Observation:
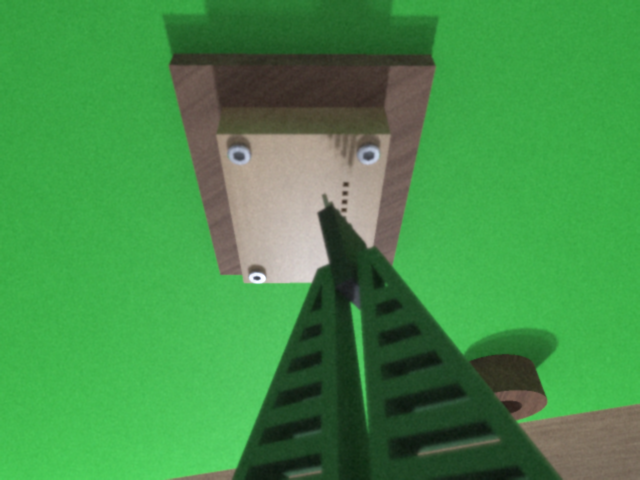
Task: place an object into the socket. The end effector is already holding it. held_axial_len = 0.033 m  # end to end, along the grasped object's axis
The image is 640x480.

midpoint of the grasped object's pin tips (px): (337, 210)
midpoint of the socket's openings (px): (344, 202)
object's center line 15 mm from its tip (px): (348, 247)
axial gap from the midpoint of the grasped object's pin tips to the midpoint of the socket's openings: 9.6 mm
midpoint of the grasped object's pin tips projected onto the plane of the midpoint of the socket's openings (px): (335, 187)
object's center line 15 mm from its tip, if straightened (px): (340, 250)

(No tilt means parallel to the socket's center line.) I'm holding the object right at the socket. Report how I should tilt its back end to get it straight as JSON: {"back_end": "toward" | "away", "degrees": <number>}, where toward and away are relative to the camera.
{"back_end": "away", "degrees": 3.0}

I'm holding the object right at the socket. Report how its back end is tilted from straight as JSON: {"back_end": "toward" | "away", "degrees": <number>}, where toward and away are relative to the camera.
{"back_end": "toward", "degrees": 3.0}

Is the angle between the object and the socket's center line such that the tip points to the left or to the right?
left

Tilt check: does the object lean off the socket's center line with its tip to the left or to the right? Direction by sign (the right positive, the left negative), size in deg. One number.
-7.9

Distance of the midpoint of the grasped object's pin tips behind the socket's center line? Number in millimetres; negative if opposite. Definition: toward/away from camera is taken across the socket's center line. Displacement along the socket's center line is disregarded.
-6.0

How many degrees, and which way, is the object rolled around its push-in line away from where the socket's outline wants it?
33.4° counterclockwise.

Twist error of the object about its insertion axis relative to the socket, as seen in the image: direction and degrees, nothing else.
counterclockwise 33.4°
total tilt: 8.4 degrees
